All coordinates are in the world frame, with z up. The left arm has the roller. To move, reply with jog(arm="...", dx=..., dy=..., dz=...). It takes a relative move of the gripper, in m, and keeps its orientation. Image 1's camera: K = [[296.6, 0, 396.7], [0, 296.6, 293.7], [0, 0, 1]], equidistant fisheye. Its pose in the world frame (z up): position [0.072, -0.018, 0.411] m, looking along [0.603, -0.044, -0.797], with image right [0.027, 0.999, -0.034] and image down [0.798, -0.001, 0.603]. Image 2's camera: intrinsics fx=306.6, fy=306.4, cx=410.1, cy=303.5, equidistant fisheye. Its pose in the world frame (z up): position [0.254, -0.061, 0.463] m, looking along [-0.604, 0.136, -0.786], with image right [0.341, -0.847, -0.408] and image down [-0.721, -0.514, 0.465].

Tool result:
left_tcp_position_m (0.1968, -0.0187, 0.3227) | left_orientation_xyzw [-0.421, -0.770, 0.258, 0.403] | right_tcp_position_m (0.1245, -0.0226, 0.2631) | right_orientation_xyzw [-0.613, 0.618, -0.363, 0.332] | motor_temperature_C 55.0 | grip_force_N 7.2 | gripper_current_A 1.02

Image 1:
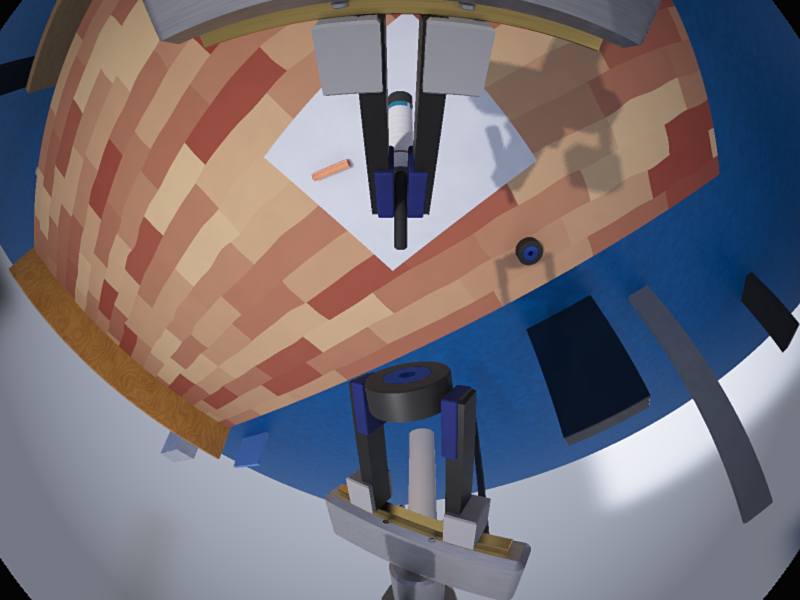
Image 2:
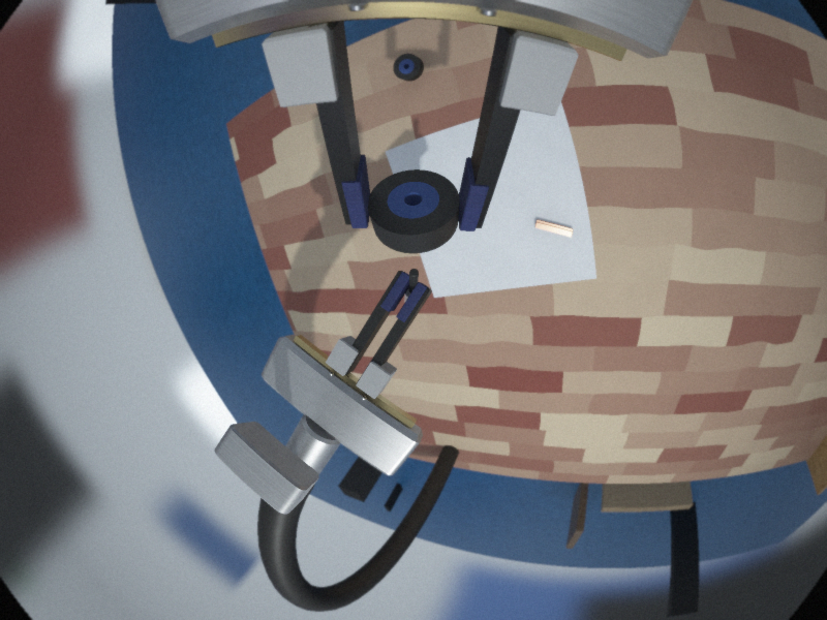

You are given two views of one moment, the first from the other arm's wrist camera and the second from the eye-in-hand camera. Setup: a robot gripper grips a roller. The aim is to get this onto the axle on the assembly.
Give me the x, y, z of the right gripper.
(0.1245, -0.0226, 0.2631)
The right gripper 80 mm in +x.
jog(arm="right", dx=0.0800, dy=0.0000, dz=0.0000)
